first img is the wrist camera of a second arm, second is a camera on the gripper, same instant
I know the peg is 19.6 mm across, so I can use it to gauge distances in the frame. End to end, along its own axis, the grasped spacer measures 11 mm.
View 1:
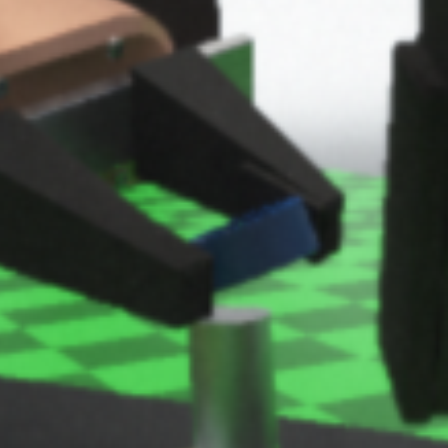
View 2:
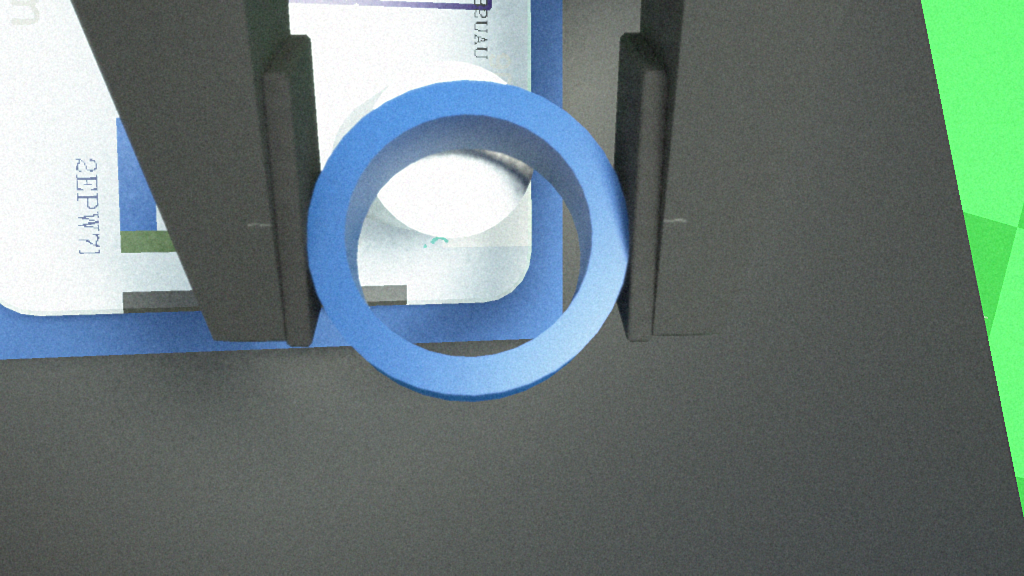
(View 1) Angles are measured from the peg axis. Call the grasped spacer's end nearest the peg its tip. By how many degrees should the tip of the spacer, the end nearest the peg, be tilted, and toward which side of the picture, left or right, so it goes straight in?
18° to the left
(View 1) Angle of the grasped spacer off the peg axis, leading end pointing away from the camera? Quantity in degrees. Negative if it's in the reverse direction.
-4
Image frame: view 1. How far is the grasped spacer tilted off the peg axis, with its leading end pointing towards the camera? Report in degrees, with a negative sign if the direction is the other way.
4
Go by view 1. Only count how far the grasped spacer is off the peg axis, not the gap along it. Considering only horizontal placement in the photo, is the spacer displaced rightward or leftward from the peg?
It's displaced rightward.
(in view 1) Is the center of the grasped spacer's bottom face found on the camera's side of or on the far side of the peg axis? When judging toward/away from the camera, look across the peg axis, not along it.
Camera's side
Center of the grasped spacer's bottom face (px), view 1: (255, 272)
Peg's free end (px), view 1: (228, 314)
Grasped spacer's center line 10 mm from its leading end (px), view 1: (238, 229)
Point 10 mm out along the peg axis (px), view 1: (225, 270)
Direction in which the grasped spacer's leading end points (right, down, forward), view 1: [0.37, 0.92, 0.15]
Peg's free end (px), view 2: (451, 150)
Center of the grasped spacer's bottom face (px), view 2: (469, 256)
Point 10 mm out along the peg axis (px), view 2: (470, 146)
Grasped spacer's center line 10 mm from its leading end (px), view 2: (469, 236)
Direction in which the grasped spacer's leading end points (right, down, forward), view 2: [-0.04, 0.16, 0.99]
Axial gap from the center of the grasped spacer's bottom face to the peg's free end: 11 mm
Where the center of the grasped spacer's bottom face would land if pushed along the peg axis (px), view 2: (449, 250)
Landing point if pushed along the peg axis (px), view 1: (258, 320)
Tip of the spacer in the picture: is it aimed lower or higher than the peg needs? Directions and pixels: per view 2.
lower
